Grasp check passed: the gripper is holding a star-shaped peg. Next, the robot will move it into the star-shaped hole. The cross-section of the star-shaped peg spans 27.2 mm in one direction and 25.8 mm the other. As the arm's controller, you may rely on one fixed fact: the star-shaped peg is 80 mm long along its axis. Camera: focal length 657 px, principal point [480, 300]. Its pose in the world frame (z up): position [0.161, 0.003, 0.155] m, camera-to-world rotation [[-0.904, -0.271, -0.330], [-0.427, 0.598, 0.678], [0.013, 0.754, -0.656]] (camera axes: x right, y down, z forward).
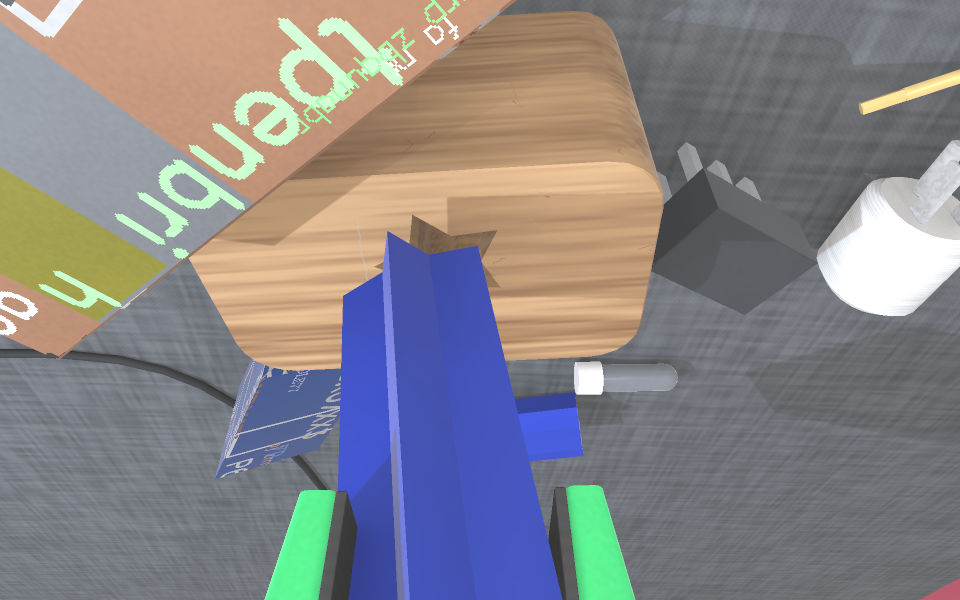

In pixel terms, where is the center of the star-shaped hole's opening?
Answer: [442, 263]
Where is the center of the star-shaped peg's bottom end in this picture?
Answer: [418, 287]
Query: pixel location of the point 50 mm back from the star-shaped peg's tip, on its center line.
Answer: [445, 522]
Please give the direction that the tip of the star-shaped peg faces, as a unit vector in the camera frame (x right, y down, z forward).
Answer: [-0.14, -0.64, 0.76]
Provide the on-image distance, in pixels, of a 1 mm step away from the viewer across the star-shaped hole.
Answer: 3.3
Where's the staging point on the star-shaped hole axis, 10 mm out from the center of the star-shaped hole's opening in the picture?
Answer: [441, 299]
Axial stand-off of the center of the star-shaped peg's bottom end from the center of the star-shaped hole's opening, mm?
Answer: 12 mm
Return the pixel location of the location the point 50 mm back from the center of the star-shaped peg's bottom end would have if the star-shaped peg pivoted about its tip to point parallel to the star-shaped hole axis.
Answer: [401, 551]
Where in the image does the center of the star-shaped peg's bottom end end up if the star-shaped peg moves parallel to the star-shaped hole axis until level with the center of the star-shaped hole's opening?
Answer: [421, 243]
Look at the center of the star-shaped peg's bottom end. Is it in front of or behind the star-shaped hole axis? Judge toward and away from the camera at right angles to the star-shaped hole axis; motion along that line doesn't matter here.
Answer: in front
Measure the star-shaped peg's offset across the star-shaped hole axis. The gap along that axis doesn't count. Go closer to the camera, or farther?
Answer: Farther.
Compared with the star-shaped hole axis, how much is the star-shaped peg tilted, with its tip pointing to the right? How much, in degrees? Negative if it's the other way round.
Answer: -6.5
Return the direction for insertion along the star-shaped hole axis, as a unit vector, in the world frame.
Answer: [0.00, 0.00, -1.00]
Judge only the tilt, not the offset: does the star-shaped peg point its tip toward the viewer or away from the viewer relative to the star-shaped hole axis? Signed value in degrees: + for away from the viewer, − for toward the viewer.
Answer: 9.4
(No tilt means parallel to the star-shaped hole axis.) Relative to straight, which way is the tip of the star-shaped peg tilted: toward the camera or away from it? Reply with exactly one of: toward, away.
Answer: away
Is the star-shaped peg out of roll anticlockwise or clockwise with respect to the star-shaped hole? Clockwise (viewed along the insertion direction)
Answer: clockwise
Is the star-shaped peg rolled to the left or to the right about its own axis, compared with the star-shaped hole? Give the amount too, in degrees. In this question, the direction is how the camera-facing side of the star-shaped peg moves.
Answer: right, 2.9°
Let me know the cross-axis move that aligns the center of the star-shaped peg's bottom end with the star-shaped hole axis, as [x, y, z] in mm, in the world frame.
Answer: [-6.1, 3.5, 0.0]
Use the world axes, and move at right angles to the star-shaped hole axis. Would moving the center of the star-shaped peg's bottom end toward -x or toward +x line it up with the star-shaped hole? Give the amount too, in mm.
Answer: -x, 6 mm
